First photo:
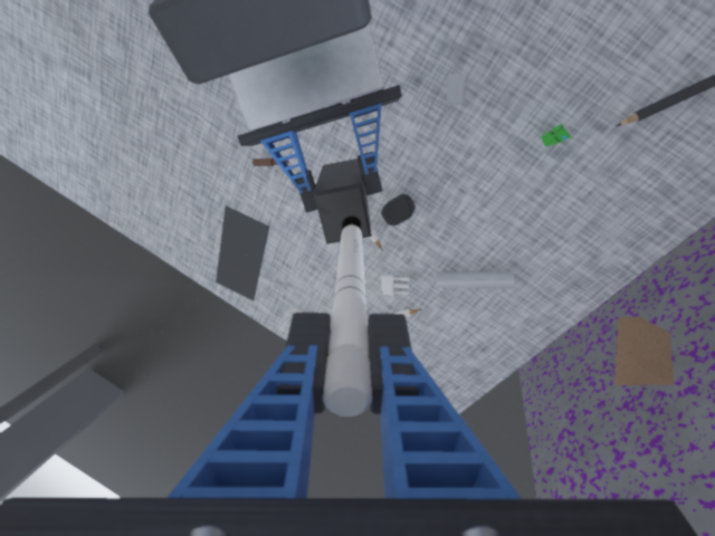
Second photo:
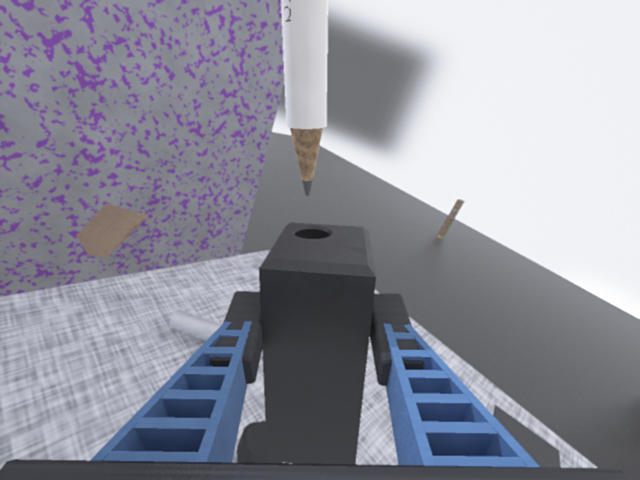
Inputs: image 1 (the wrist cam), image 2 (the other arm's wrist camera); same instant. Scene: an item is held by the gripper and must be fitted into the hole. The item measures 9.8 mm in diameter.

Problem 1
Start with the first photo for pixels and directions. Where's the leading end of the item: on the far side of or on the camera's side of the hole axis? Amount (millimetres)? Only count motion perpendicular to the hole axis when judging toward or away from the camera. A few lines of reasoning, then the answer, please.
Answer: The first photo: leading end at [351, 224], hole at [352, 225]
The second photo: leading end at [307, 195], hole at [312, 231]
Let g be the gap along the axis, d the offset away from the first photo's camera, and s the offset to the right in the first photo
s ≈ -0.1 mm
In the first photo it looks -0.3 mm out along the axis: 0.38 g + 0.93 d = -0.3
In the second photo it looks 9.9 mm out along the axis: 0.94 g + 0.32 d + 0.1 s = 9.9
Solving: g = 12.4 mm, d = -5.4 mm
Final answer: camera's side, 5.4 mm
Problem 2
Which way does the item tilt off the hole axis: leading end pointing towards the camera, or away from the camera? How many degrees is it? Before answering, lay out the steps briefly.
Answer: Leading end at [351, 224]
50 mm back along its center line: [351, 259]
If it were straight, that would be at [351, 270]
The difference has a component of 11.0 px towards the camera
At about 2.16 px/mm, that's 11.0 / 2.16 = 5.1 mm
Its rear end leans asin(5.1 / 50) = 6° that way, so its leading end points away from the camera
Final answer: away, 6°
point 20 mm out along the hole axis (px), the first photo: [351, 239]
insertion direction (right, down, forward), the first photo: [-0.01, -0.49, 0.87]
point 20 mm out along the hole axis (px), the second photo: [314, 164]
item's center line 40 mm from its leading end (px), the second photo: [304, 15]
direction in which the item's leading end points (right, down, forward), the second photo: [0.00, 0.89, 0.45]
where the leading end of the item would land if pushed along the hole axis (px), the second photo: [306, 237]
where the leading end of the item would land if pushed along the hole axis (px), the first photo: [352, 216]
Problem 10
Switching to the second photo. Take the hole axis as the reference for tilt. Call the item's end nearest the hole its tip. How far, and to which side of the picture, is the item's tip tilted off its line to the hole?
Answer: 2° to the right
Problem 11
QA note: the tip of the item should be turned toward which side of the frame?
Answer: Left
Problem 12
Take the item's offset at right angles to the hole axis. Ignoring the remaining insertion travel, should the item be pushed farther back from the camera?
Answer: Yes.
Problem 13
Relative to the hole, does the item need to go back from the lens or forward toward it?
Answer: Back from the lens, 5.1 mm.
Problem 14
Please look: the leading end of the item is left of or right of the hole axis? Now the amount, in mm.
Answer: left, 1.6 mm
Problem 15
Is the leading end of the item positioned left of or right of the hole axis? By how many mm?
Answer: left, 1.6 mm
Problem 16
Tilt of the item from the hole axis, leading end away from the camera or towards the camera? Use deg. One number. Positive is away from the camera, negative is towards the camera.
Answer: 6
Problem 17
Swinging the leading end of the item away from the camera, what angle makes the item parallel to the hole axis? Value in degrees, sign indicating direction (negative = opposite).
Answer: -6
